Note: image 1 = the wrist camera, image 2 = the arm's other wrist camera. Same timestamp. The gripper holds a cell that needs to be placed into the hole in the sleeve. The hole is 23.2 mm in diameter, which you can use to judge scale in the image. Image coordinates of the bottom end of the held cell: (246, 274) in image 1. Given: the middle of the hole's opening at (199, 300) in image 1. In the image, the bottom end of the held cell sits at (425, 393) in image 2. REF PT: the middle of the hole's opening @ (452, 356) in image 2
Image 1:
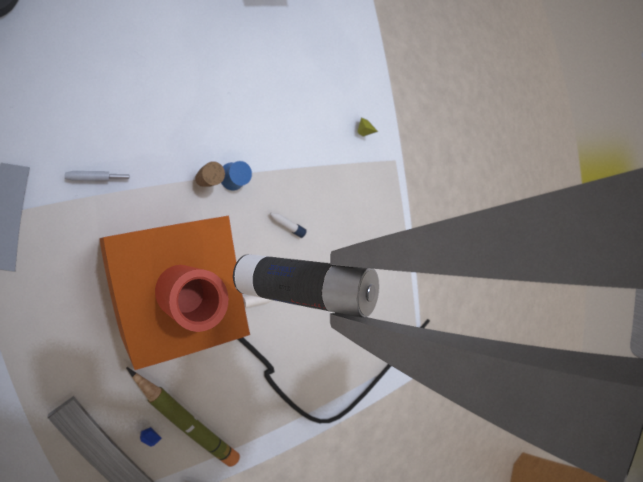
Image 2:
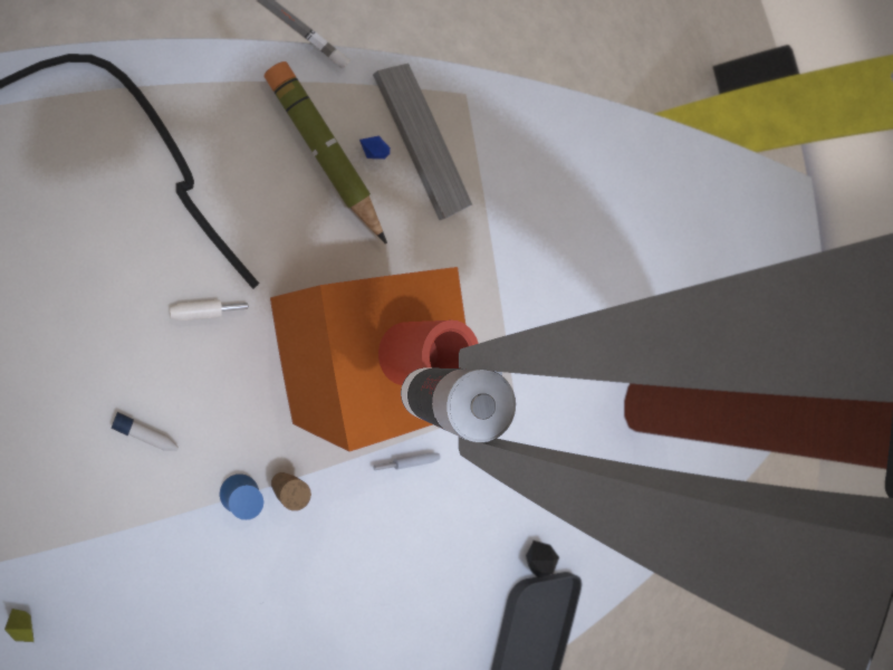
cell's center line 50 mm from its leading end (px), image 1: (328, 286)
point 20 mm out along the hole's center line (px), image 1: (212, 307)
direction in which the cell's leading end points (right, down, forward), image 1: [-0.84, -0.06, 0.55]
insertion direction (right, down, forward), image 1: [-0.60, 0.00, 0.80]
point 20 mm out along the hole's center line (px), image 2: (480, 358)
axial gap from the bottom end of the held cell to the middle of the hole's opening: 11.9 mm
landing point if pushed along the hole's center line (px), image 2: (410, 390)
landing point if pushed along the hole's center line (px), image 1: (237, 272)
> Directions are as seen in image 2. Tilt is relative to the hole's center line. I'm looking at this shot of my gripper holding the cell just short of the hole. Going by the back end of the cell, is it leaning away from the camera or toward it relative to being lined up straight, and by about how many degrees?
Toward the camera, 20°
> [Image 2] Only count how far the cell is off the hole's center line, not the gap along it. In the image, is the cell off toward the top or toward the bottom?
Bottom
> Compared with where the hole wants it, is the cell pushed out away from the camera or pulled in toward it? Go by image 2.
Pulled in
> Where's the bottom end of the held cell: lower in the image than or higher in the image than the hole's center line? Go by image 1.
higher
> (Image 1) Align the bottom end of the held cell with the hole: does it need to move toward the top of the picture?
no
